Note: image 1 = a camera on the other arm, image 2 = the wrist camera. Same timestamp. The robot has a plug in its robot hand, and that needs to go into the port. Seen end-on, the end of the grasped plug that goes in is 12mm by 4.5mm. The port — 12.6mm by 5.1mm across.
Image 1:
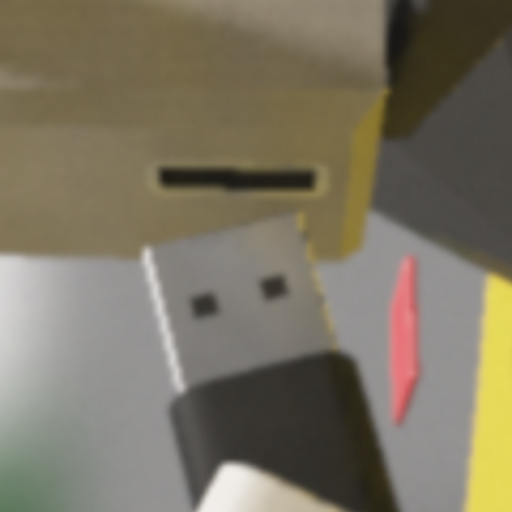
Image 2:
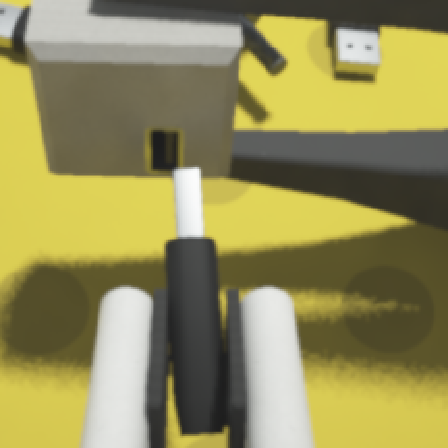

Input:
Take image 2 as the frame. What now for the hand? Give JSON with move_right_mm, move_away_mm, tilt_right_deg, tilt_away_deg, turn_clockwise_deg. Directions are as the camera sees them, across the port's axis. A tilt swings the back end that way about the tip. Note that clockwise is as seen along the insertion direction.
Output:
{"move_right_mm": -3.9, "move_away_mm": 0.9, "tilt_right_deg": -4, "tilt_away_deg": -16, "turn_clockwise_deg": 2}
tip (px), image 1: (222, 239)
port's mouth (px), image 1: (237, 178)
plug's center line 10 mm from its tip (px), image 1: (255, 359)
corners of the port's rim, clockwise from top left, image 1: (156, 165), (317, 168), (316, 191), (160, 189)
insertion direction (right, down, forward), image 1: [0.06, -0.92, 0.39]
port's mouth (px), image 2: (164, 151)
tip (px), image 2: (186, 179)
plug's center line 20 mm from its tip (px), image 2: (193, 291)
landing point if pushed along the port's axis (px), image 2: (186, 148)
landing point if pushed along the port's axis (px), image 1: (224, 160)
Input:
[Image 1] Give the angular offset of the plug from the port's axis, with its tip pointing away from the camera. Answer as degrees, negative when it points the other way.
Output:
5
